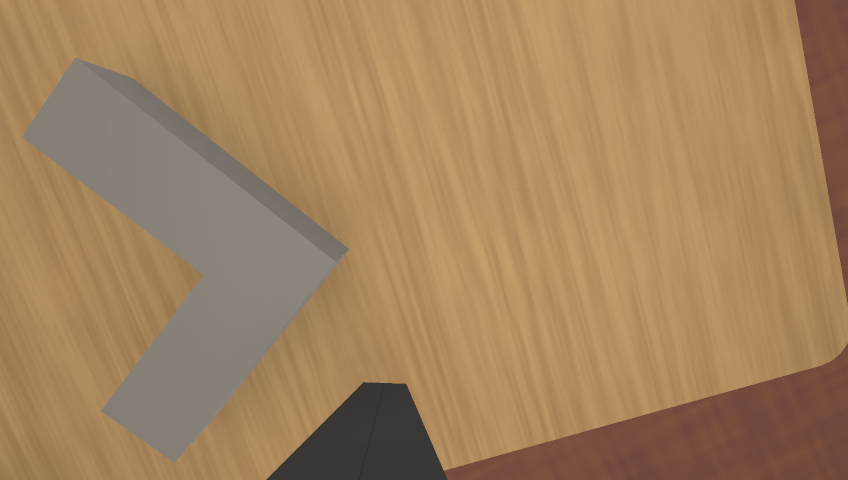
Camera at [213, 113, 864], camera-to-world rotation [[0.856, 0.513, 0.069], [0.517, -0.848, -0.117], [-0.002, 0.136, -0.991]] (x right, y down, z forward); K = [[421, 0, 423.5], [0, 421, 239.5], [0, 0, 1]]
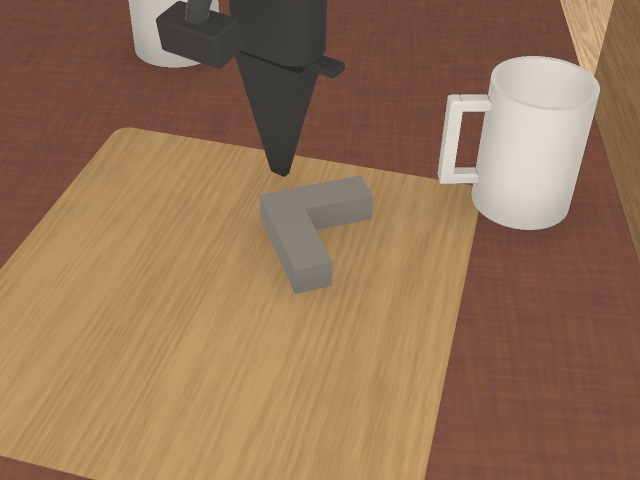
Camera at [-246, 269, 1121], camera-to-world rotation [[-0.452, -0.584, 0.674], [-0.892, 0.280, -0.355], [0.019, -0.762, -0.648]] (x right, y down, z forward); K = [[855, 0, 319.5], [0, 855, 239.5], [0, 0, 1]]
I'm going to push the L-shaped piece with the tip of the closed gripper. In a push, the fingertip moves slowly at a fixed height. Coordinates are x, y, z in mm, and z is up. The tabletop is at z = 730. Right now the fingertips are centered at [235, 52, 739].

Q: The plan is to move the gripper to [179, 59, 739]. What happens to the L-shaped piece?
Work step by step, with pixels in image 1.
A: The push goes from [385, 388] to [237, 279].
In image 1, it goes mostly left.
The center of mass is at [204, 260]. Projected to the push's height, it's at [208, 259].
The push's line passes through the center of mass.
Pushing left, through the center of mass, slides it with almost no turn.
Answer: It slides along with almost no turn.

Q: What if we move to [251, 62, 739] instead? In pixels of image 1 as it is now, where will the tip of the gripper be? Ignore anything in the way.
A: [445, 386]
